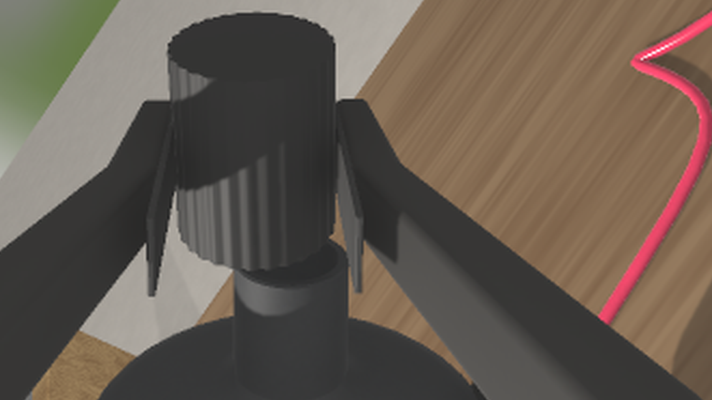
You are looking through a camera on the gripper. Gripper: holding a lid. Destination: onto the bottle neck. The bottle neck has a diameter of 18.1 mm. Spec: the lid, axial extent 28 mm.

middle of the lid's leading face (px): (257, 221)
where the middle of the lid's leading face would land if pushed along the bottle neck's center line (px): (257, 289)

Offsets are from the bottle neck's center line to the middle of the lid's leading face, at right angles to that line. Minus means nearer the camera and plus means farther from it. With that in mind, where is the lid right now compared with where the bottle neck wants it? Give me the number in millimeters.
-9.7 mm
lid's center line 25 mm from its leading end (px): (252, 64)
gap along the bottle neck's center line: 10.7 mm

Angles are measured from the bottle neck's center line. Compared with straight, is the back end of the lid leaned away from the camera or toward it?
Toward the camera
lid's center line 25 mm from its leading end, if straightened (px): (257, 55)
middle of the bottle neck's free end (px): (291, 256)
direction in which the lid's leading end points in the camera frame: [0.01, 0.94, 0.33]
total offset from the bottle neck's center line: 11.0 mm
